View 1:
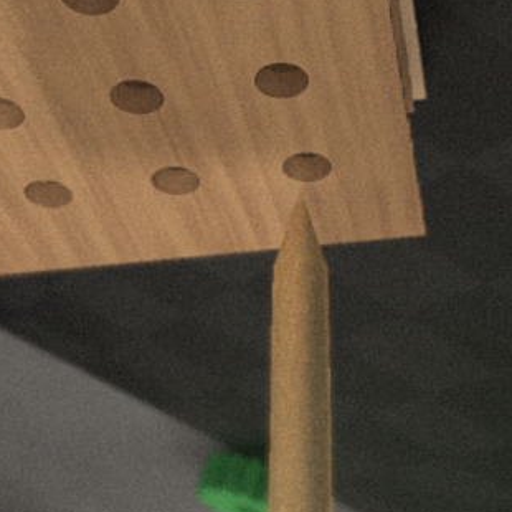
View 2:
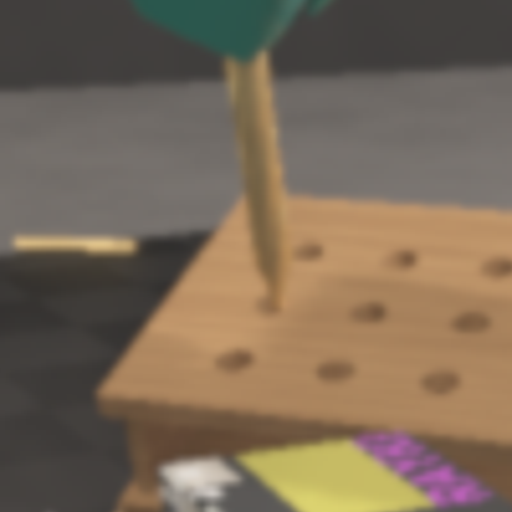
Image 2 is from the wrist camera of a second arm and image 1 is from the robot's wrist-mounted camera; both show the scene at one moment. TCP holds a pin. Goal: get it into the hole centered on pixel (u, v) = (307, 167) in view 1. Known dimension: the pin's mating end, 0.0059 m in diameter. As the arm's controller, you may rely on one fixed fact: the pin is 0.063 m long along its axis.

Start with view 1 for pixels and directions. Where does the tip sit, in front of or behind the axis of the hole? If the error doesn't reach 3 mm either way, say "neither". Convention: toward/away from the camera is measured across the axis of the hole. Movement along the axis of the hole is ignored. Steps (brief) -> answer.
View 1: tip at (300, 201), hole at (307, 167)
View 2: tip at (279, 307), hole at (234, 360)
Let g be the gap along the axis, d the offset away from view 1's camera, and s the offset to the right in view 1
s ≈ -0.8 mm
In view 1 it looks 3.8 mm out along the axis: 0.81 g + 0.58 d = 3.8
In view 2 it looks 8.1 mm across the axis (right is positive): -0.81 d - 0.58 s = 8.1
Solving: g = 11.4 mm, d = -9.4 mm
Final answer: in front
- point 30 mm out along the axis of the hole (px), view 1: (308, 393)
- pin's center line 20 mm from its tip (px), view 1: (300, 367)
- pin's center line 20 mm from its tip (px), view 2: (264, 194)
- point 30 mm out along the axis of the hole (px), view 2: (209, 196)
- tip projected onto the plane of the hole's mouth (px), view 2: (287, 368)
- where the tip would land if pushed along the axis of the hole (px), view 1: (300, 121)
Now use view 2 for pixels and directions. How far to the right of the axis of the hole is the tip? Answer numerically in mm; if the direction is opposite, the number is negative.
8.2
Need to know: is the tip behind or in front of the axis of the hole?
in front
